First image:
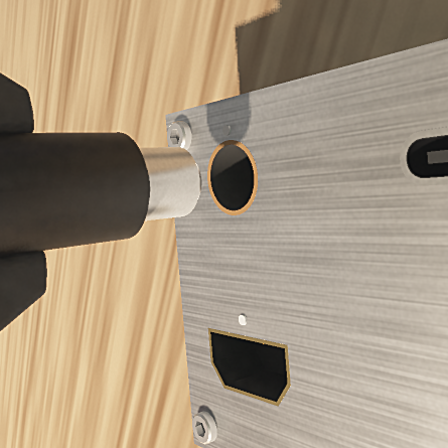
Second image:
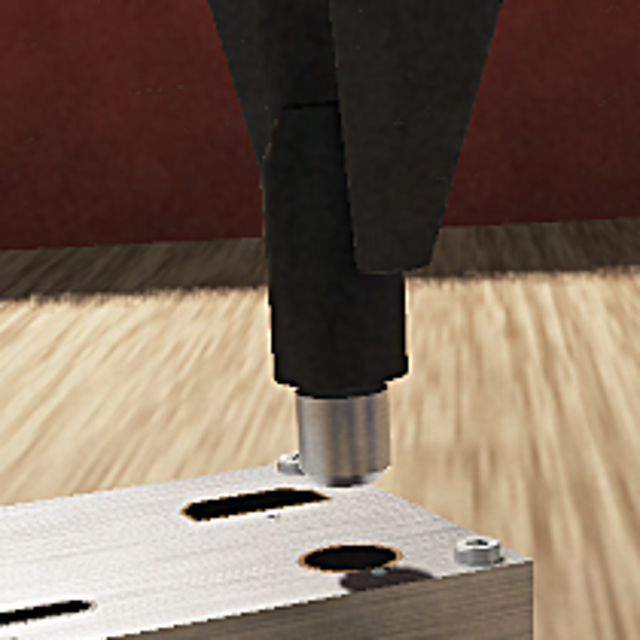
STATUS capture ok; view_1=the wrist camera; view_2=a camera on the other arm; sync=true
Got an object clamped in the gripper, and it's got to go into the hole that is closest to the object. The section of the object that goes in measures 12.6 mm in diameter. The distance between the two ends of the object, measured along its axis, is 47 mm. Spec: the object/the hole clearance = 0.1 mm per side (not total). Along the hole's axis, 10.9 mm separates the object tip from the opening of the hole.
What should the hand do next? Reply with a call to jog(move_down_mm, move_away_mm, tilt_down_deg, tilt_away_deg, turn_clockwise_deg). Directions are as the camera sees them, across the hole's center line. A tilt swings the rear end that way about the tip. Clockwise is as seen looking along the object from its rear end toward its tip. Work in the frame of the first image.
jog(0.0, 0.0, 0, 0, 0)
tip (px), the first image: (186, 181)
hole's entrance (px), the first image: (231, 177)
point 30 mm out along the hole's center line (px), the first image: (92, 188)
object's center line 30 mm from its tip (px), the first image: (27, 192)
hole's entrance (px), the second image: (350, 558)
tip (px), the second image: (346, 479)
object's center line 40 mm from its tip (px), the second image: (330, 167)
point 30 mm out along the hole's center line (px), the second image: (339, 335)
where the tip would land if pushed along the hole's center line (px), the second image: (350, 558)
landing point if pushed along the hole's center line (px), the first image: (231, 177)
